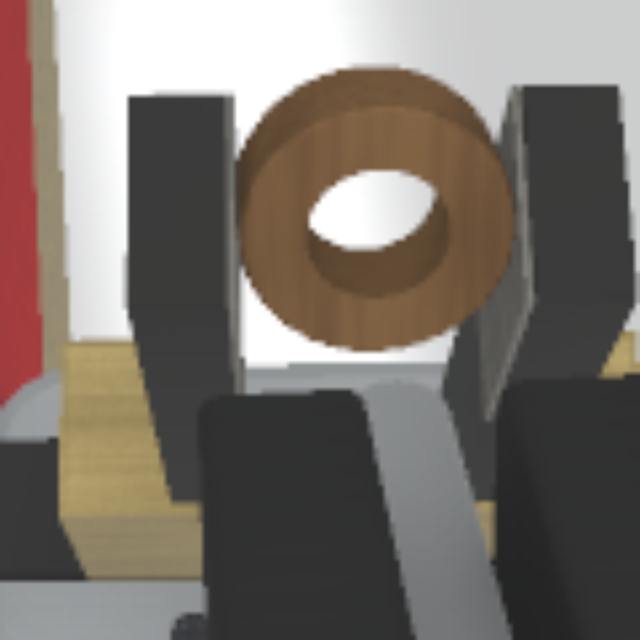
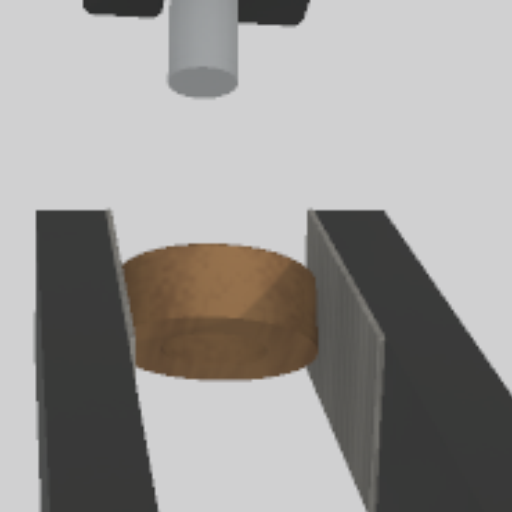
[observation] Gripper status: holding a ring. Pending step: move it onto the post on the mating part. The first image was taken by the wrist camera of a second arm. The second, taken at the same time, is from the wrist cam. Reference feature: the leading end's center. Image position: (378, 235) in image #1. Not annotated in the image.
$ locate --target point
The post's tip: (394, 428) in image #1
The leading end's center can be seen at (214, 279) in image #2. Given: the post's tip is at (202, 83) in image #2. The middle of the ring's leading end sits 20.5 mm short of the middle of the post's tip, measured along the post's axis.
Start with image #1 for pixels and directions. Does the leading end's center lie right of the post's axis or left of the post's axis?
right
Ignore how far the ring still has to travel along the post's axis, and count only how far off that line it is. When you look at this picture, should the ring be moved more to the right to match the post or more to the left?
left
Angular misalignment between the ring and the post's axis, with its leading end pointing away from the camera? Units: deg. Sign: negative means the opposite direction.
0.0
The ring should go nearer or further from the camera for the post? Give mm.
Further, 2.1 mm.
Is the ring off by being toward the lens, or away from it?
Toward the lens, 2.1 mm.
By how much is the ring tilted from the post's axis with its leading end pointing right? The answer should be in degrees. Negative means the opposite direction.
0.0
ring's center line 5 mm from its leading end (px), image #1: (370, 202)
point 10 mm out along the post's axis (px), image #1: (374, 343)
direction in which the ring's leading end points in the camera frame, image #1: [0.03, 0.45, -0.89]
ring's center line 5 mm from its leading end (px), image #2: (214, 328)
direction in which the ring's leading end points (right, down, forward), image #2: [0.07, -0.87, 0.49]
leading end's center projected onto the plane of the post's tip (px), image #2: (215, 94)
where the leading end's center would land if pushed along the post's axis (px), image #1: (419, 394)
